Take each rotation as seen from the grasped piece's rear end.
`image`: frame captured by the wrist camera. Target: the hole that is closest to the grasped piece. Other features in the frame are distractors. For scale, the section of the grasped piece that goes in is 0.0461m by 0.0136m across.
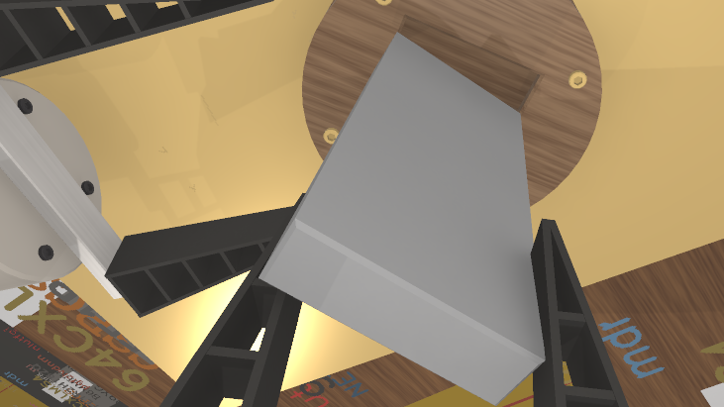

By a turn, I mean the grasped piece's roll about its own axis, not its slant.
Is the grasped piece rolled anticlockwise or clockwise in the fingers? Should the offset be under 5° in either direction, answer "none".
clockwise
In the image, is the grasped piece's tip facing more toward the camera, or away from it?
away
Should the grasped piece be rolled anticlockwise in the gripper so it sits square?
yes
